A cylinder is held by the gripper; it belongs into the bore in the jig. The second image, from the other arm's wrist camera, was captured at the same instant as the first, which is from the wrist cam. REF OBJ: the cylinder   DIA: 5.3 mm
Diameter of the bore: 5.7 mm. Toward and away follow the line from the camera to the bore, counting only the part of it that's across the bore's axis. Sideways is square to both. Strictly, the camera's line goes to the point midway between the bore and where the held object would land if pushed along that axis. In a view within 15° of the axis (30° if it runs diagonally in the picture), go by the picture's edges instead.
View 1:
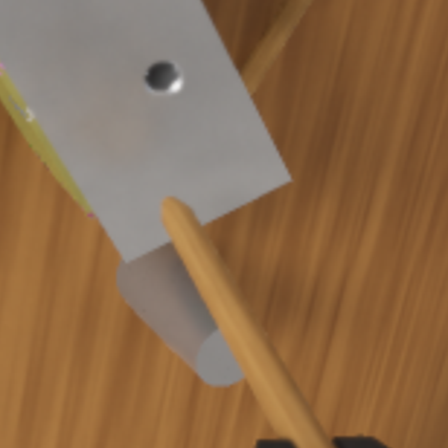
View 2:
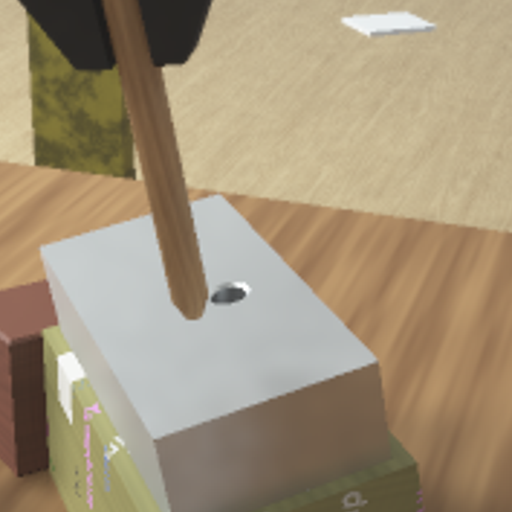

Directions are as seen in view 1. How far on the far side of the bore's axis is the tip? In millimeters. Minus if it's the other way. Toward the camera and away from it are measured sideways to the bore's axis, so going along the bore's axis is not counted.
15.7

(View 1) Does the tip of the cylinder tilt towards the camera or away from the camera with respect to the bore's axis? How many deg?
7° towards

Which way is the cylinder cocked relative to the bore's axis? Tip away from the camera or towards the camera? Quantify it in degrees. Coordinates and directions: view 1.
7° towards

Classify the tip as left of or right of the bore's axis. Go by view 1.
left

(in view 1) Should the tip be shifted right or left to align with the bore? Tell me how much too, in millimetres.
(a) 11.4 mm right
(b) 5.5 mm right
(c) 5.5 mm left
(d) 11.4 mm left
a
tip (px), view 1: (169, 202)
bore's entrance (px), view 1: (163, 78)
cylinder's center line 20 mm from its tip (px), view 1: (226, 302)
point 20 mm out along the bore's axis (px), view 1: (217, 143)
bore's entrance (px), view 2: (228, 293)
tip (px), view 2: (193, 314)
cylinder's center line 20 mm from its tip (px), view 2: (167, 196)
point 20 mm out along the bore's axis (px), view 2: (206, 177)
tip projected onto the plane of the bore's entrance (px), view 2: (203, 360)
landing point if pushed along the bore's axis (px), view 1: (151, 174)
